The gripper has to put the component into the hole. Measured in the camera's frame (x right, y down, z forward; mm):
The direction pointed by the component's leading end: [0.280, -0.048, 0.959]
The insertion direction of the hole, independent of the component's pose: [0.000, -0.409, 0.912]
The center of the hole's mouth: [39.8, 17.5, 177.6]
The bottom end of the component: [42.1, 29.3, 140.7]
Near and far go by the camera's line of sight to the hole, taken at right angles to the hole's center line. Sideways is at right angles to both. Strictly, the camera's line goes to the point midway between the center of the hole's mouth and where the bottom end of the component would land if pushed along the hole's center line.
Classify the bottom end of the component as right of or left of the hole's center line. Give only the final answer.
Right
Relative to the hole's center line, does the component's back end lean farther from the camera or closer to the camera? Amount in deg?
Closer, 26°
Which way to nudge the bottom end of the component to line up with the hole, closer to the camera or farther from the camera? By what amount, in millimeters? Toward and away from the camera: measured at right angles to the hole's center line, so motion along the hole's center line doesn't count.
Farther, 3 mm
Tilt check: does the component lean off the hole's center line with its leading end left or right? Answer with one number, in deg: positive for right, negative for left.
6
